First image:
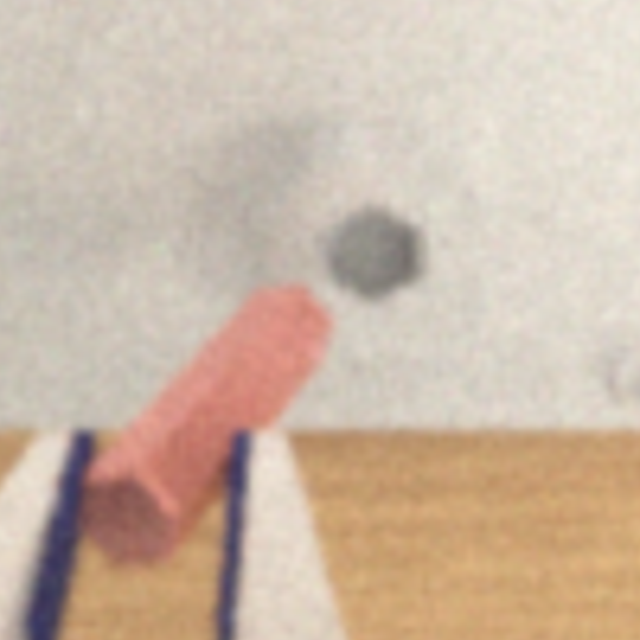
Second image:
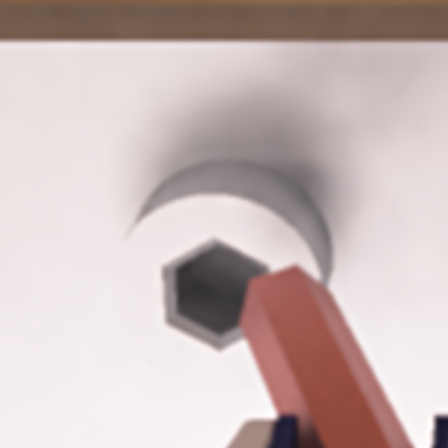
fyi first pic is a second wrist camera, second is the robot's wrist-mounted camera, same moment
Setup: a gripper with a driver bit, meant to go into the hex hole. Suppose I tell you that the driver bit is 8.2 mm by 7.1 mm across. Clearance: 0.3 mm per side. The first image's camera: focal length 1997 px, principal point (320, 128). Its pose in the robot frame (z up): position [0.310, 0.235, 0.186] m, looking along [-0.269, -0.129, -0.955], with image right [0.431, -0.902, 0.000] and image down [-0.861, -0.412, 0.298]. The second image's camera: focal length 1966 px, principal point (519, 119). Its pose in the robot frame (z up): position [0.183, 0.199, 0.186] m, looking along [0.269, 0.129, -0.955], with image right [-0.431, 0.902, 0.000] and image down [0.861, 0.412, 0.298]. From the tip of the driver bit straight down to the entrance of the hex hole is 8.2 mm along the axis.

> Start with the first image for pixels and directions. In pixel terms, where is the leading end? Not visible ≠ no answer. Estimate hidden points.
(291, 323)
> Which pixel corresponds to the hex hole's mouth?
(373, 261)
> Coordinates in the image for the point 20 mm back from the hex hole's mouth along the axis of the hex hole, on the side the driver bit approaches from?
(380, 354)
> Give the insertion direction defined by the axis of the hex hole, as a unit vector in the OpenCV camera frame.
[0.00, -0.30, 0.95]
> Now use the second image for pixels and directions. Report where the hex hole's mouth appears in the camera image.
(216, 294)
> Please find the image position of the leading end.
(284, 305)
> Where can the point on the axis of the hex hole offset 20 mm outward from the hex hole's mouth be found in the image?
(179, 391)
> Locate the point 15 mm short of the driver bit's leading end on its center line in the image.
(319, 380)
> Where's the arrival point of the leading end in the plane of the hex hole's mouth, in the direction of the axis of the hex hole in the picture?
(295, 269)
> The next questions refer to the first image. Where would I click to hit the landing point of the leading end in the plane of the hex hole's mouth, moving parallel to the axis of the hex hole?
(292, 286)
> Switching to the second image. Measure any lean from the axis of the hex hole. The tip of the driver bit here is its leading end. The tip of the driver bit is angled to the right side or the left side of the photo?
It is angled to the left side.
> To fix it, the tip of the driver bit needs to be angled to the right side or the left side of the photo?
It needs to be angled to the right side.
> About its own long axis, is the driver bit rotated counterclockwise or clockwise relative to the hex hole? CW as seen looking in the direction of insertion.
Clockwise
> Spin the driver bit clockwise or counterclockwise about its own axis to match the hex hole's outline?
Counterclockwise
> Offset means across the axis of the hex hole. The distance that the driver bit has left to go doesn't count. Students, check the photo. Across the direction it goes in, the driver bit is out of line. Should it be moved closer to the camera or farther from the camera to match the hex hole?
Farther
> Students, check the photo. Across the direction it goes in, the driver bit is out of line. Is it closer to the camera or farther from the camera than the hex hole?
Closer
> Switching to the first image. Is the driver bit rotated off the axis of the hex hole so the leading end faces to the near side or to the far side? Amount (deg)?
1.2 deg to the far side
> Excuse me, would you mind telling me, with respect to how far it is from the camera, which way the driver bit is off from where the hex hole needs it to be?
Too far from the camera
